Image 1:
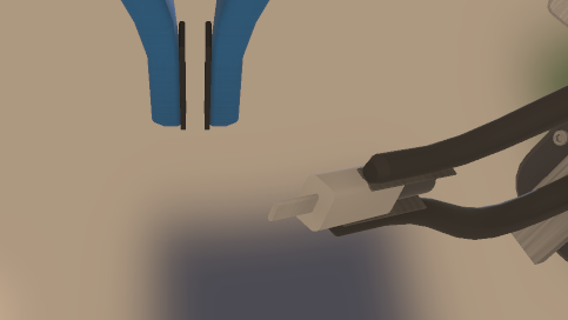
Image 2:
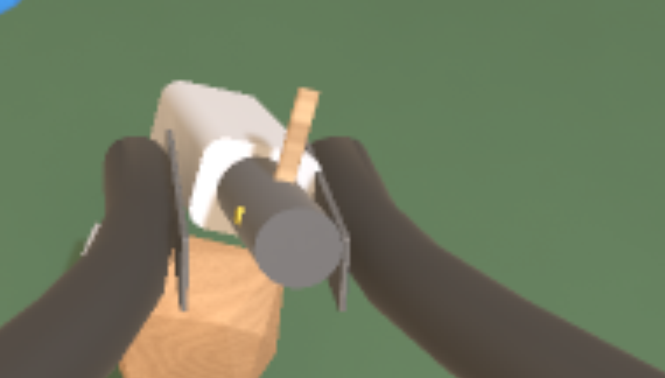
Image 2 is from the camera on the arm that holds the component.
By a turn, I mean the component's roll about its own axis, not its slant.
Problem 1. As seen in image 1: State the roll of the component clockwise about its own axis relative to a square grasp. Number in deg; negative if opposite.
-13
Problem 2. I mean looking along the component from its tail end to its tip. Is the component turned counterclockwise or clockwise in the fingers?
clockwise
